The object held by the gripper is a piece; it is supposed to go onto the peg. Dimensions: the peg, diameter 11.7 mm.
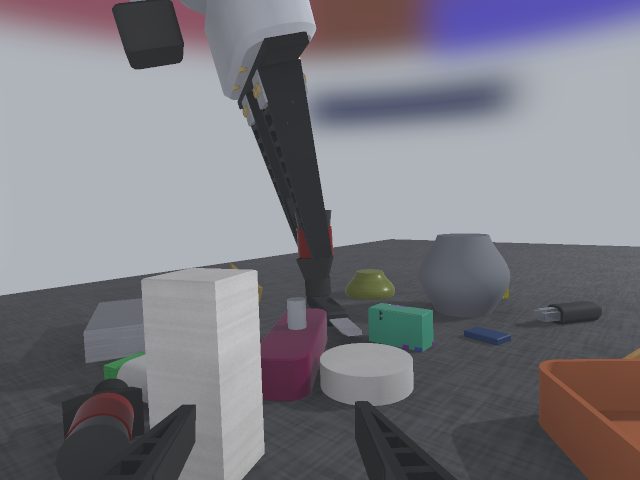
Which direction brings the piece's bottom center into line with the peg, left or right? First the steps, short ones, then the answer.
Bottom at (318, 294), peg at (296, 299)
Gap along the axis ≈ 1.9 mm
Pushed straight on, it lands at (318, 297)
Its miss has a component of 22.4 px right
Scale that way ≈ 1.58 px/mm
Offset = 22.4 / 1.58 = 14.2 mm
Answer: left
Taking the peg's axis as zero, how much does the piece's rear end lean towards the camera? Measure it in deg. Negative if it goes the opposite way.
-3
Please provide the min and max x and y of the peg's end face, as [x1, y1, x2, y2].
[286, 297, 305, 301]
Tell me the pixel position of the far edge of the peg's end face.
(296, 297)
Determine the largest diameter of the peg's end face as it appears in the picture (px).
19 px
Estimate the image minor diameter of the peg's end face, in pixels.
4 px
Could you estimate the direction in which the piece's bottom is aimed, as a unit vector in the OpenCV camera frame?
[0.06, 1.00, 0.02]
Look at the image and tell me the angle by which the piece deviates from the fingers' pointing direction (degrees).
14°
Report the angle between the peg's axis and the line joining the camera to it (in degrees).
78°
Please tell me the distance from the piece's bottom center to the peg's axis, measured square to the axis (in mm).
14.3 mm
